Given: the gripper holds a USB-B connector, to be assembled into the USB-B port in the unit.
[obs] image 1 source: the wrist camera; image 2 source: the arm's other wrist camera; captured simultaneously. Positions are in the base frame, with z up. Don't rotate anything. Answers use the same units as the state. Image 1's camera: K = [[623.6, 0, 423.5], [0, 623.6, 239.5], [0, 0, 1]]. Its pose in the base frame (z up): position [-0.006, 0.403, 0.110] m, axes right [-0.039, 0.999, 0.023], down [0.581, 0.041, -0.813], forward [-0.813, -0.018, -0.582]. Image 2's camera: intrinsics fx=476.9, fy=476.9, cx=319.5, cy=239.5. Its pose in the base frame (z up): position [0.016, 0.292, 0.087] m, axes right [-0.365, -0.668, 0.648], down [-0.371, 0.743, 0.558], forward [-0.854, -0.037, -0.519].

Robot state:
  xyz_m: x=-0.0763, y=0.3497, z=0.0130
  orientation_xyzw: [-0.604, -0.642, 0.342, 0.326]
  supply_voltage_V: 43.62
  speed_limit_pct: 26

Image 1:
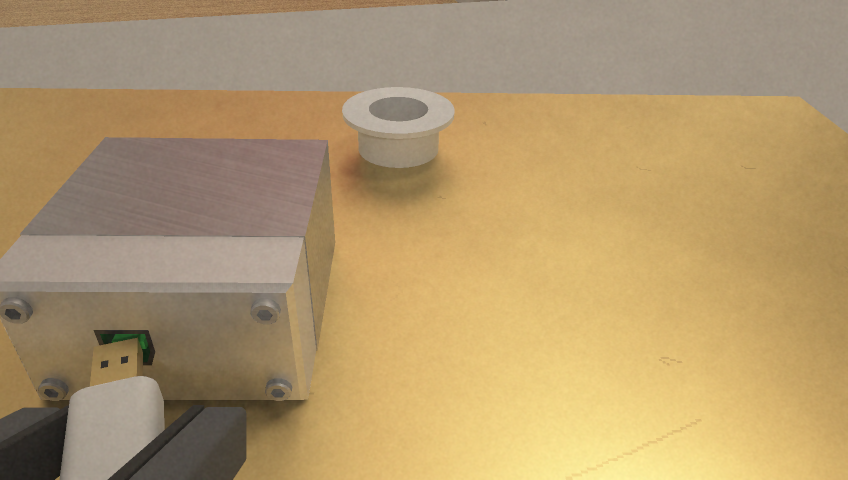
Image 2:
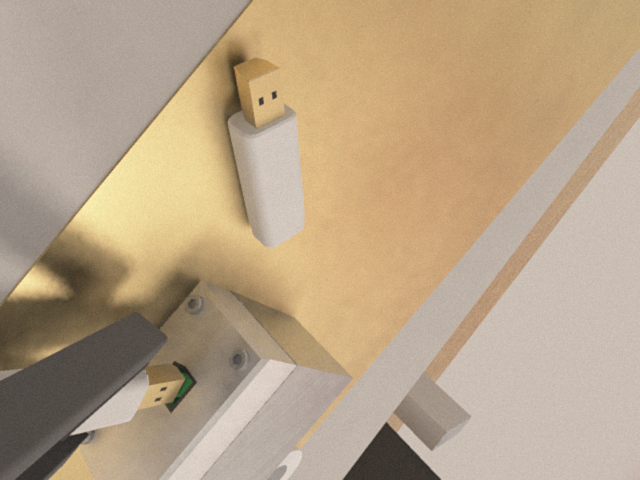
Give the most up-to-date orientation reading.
[-0.604, -0.642, 0.342, 0.326]

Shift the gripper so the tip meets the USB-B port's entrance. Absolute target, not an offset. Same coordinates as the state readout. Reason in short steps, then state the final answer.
Now at x=-0.0763, y=0.3497, z=0.0130
Move by x=-0.0014, y=0.0008, z=0.0003
x: -0.0763 - 0.0014 = -0.0777
y: 0.3497 + 0.0008 = 0.3505
z: 0.0130 + 0.0003 = 0.0133
Answer: x=-0.0777, y=0.3505, z=0.0133
